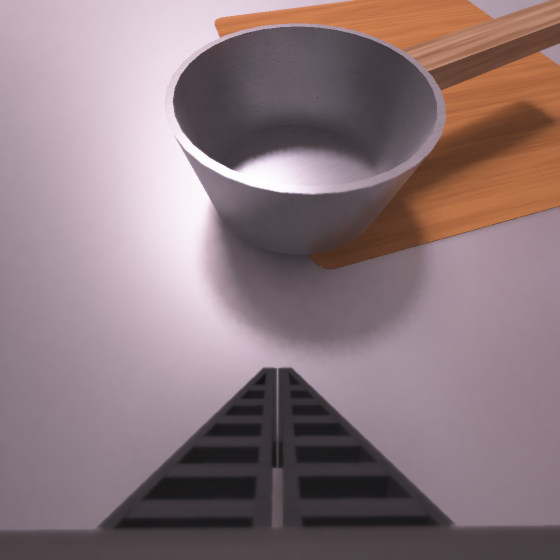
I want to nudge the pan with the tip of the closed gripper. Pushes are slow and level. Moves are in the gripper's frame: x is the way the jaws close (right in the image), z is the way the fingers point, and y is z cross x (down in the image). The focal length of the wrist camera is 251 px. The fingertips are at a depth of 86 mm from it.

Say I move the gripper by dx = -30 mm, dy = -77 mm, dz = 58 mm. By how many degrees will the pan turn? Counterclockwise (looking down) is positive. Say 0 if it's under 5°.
-20

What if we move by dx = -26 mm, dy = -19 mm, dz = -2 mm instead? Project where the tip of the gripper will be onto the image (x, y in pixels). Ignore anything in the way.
(194, 326)
